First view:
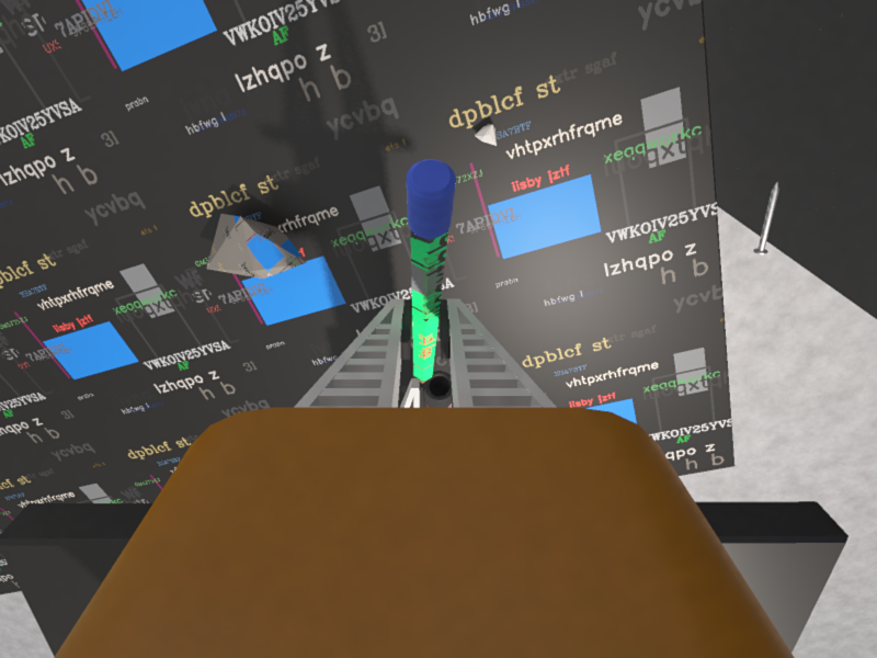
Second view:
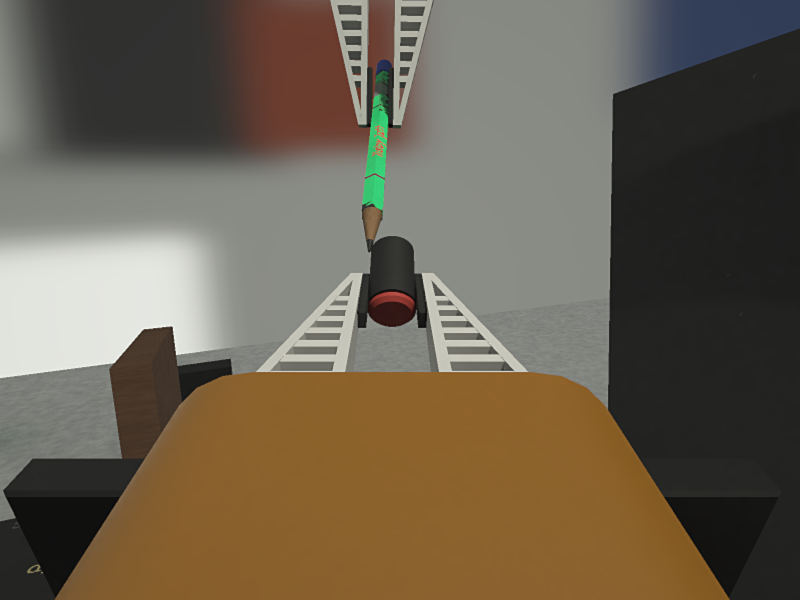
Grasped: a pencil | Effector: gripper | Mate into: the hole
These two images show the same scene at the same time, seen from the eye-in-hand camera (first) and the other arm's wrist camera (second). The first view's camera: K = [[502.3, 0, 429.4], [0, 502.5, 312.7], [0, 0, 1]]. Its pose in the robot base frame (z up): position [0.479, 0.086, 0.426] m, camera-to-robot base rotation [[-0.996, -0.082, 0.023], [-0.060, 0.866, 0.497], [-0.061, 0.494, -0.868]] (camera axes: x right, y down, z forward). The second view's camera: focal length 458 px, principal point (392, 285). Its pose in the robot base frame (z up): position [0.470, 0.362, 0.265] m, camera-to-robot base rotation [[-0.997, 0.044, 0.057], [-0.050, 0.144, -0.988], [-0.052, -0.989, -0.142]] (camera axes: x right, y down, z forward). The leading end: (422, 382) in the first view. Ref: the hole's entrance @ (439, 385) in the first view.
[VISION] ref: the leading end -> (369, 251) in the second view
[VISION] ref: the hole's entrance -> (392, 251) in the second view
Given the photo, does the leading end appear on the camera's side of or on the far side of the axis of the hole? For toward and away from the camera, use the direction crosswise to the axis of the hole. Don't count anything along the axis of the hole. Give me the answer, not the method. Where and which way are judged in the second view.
far side
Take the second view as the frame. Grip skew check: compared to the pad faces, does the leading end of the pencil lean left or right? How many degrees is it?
1° left
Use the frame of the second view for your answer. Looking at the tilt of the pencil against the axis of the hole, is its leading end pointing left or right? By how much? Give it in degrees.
1° left
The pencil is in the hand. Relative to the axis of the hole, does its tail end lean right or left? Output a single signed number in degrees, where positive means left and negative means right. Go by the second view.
-1
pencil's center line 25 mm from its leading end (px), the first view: (423, 367)
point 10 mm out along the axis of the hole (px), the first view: (440, 380)
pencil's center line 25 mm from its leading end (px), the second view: (373, 202)
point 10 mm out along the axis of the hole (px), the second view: (392, 230)
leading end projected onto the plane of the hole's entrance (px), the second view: (369, 253)
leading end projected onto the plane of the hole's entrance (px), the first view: (422, 383)
